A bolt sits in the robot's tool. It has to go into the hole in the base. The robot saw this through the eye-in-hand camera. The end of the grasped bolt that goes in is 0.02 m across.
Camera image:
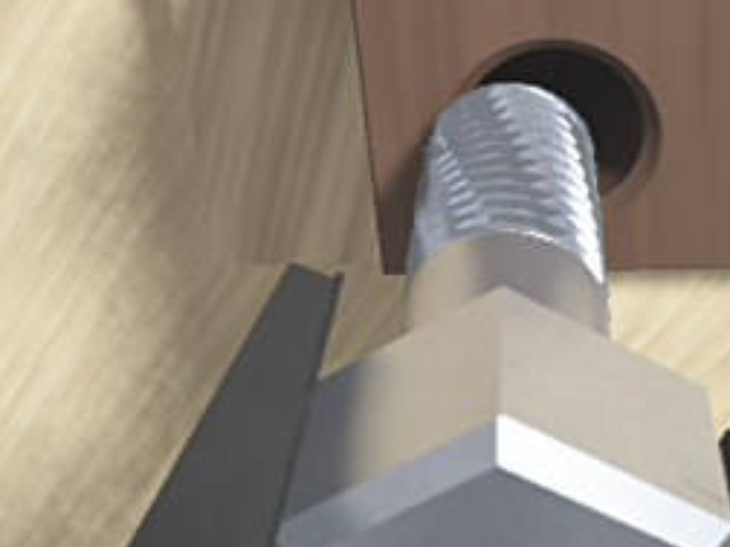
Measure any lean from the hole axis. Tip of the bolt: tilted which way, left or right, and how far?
2° to the left
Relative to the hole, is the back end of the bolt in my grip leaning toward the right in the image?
Yes
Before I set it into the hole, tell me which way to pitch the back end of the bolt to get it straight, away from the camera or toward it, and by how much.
Away from the camera by 4°
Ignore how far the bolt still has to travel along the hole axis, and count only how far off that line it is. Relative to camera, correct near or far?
Near
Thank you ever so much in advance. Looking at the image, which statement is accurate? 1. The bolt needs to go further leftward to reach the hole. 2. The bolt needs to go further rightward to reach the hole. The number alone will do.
2
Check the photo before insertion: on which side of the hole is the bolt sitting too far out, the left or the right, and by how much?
The left, 5.0 mm
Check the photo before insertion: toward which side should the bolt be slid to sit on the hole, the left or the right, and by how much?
The right, 5.0 mm
